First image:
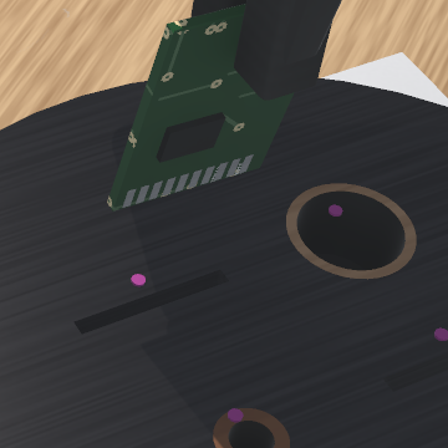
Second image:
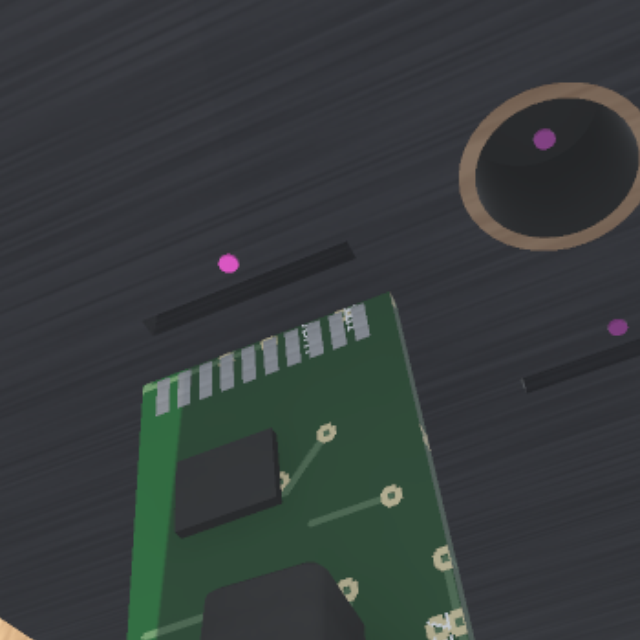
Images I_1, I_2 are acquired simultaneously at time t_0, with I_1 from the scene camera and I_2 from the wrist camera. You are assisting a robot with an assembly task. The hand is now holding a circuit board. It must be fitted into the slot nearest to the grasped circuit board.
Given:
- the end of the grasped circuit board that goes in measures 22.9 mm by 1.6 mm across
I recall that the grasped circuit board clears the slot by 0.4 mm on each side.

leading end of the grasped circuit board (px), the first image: (184, 185)
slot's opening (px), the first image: (152, 301)
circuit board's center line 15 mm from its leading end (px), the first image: (213, 112)
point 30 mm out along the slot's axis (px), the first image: (184, 146)
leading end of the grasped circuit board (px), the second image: (267, 343)
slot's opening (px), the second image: (246, 290)
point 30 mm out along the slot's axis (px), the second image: (226, 541)
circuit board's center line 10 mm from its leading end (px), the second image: (274, 442)
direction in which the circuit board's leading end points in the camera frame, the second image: [-0.10, -0.59, 0.80]
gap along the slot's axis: 16 mm
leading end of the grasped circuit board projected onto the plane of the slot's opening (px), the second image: (272, 234)
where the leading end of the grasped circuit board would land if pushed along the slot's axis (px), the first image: (167, 263)
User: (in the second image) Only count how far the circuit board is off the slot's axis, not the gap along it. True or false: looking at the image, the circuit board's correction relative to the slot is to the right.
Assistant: False
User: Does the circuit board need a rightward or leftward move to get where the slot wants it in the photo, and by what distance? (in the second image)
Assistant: Leftward, 2 mm
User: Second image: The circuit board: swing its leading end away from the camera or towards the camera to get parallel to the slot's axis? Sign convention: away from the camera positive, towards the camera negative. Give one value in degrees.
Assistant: 5.7
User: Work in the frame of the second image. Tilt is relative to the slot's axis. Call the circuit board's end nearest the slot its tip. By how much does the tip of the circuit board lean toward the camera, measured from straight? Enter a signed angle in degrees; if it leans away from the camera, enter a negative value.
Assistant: 5.7°
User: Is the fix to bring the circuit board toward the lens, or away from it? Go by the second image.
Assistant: Away from the lens, 7 mm.
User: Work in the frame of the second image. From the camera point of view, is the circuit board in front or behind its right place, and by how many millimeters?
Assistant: In front, 7 mm
